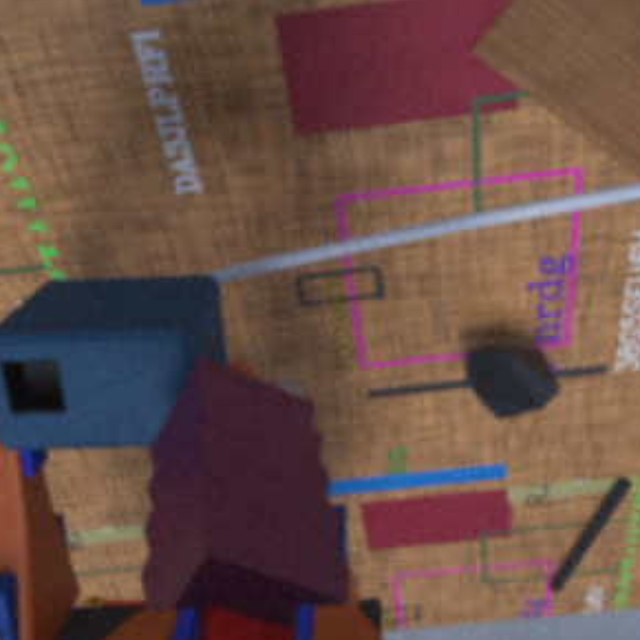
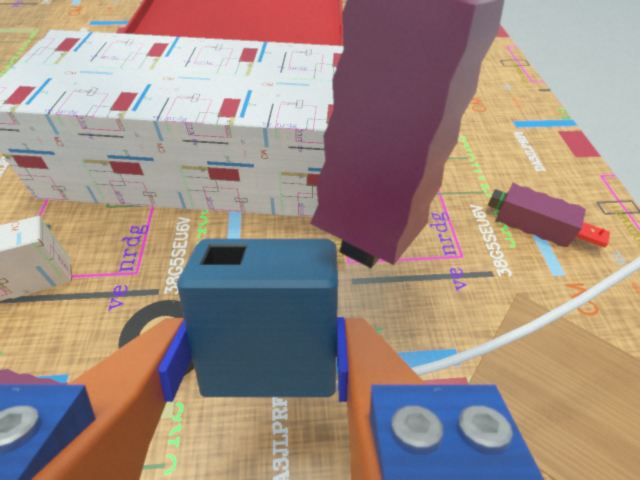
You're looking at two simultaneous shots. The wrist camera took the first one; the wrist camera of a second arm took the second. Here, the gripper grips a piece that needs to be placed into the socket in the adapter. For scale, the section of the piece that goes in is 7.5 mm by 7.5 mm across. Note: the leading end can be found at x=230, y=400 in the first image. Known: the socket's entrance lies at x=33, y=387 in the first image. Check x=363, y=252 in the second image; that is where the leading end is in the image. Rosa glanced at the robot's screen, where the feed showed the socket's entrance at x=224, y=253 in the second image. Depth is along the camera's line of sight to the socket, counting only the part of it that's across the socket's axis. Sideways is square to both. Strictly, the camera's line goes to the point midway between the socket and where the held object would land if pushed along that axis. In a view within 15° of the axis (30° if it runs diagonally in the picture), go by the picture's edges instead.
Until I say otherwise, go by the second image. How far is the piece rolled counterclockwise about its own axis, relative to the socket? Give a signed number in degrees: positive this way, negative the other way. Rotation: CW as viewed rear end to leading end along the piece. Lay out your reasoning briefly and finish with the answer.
Across its leading end, its midline runs from x=347, y=244 to x=379, y=260
Matched to the socket, that would run from x=345, y=250 to x=381, y=254
So it's rolled about 32° clockwise
Answer: -32
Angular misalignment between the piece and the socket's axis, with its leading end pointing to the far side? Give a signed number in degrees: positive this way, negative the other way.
10
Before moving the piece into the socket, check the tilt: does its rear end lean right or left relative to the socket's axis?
right
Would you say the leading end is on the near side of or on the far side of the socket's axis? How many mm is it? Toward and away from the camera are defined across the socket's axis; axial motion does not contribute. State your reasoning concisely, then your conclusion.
The second image: leading end at x=363, y=252, socket at x=224, y=253
The first image: leading end at x=230, y=400, socket at x=33, y=387
Let g be the gap along the axis, d the offset away from the second image's camera, and s the offset to the right in the second image
s ≈ 29.0 mm
In the second image it looks -3.5 mm out along the axis: 0.86 g + 0.49 d - 0.09 s = -3.5
In the first image it looks -16.1 mm out along the axis: 0.48 g - 0.56 d - 0.68 s = -16.1
Solving: g = 1.8 mm, d = -4.9 mm
Answer: 4.9 mm to the near side
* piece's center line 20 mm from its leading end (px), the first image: x=235, y=479
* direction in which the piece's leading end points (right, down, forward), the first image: [-0.15, -0.56, 0.82]
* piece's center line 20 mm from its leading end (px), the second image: x=386, y=166
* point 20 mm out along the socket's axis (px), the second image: x=212, y=163
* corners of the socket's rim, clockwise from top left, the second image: x=210, y=244, x=245, y=244, x=239, y=263, x=201, y=263
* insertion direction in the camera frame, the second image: [0.00, 0.87, 0.49]
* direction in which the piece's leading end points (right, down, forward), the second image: [-0.14, 0.77, 0.62]
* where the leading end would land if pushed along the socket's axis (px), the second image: x=362, y=259
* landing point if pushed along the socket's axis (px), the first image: x=231, y=395
